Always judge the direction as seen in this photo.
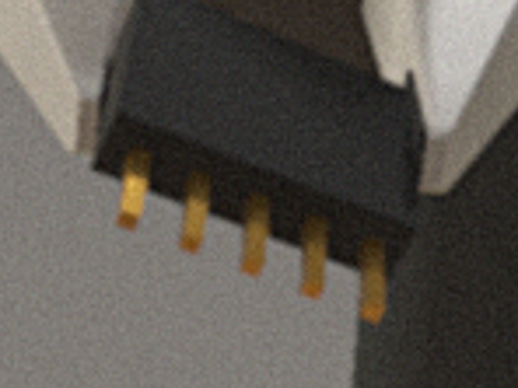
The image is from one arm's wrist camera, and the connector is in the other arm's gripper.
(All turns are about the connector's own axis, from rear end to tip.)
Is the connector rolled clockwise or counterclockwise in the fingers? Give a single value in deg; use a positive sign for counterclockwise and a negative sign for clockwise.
-17.7

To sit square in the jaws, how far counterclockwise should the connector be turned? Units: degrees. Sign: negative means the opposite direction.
+17.7
